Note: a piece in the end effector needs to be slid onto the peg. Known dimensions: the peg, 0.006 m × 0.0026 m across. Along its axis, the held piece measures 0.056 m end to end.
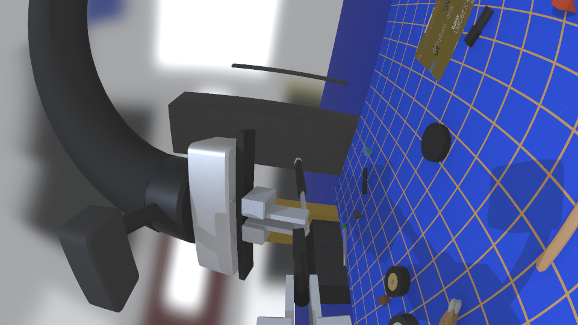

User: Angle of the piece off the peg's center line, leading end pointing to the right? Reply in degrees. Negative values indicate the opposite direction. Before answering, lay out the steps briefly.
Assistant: Leading end at (299, 234)
50 mm back along its center line: (301, 291)
If it were straight, that would be at (302, 289)
The difference has a component of 1.9 px to the left
At about 1.91 px/mm, that's 1.9 / 1.91 = 1.0 mm
Its back end leans asin(1.0 / 50) = 1° that way, so its leading end points to the right
Final answer: 1
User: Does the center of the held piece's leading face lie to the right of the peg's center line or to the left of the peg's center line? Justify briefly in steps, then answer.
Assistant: Leading end at (299, 234), peg at (306, 232)
Gap along the axis ≈ 3.2 mm
Pushed straight on, it lands at (298, 231)
Its miss has a component of 7.9 px to the left
Scale that way ≈ 1.41 px/mm
Offset = 7.9 / 1.41 = 5.6 mm
Final answer: Left
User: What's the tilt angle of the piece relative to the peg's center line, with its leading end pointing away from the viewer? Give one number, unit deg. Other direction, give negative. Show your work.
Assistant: If it were straight, the piece would be seen about 37° from end-on
It's seen about 39° from end-on
Its back end leans 39 - 37 = 2° away from the viewer, so its leading end points toward the viewer
Final answer: -2
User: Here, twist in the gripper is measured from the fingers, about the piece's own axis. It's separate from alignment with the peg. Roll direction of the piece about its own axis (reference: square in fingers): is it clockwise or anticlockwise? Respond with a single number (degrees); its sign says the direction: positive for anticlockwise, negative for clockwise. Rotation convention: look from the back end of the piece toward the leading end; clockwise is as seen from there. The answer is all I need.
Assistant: 7
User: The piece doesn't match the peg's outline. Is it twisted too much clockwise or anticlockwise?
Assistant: anticlockwise
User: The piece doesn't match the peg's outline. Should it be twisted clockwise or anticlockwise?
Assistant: clockwise
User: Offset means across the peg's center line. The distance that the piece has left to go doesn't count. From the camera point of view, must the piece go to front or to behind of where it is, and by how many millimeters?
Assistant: To behind, 1.4 mm
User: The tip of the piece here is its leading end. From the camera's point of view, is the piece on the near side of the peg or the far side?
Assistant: The near side.
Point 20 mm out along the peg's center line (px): (309, 250)
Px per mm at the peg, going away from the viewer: 1.1
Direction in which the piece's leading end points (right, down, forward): [0.02, -0.37, 0.93]
